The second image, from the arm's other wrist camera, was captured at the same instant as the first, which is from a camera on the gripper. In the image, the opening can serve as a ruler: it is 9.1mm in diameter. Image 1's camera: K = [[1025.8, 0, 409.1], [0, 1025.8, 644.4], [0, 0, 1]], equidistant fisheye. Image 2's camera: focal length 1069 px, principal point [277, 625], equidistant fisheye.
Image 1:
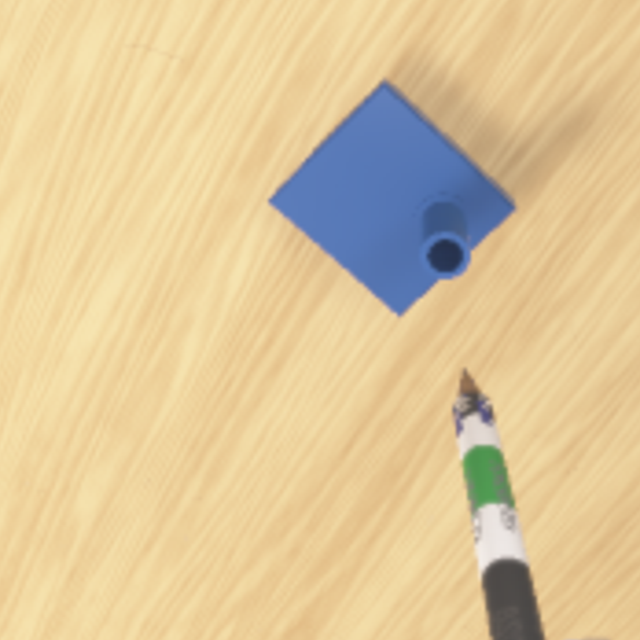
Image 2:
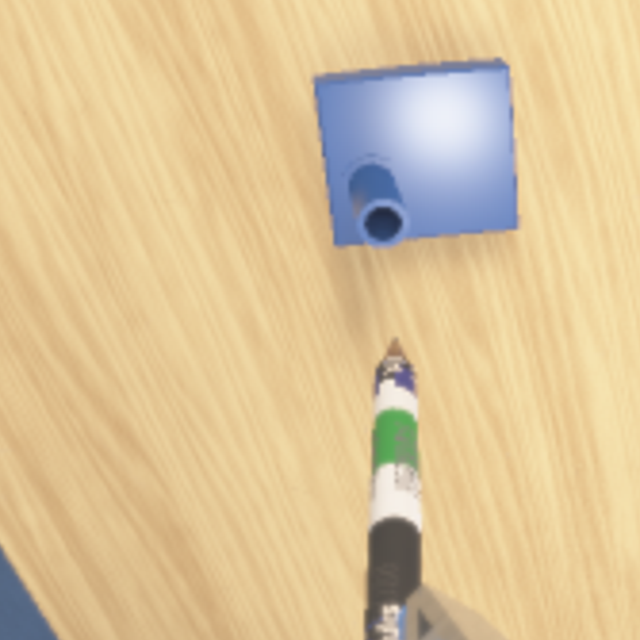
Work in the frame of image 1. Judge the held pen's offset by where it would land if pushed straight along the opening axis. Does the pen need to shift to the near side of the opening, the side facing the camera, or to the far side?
near

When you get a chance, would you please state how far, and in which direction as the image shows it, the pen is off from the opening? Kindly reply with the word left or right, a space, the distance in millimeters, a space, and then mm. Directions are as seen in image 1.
right 2.3 mm

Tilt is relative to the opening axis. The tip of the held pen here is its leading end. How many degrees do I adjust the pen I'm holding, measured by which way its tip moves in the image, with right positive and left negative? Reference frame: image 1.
3°

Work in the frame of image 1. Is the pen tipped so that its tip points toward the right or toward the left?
Its tip points toward the left.

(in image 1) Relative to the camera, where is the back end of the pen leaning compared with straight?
Away from the camera
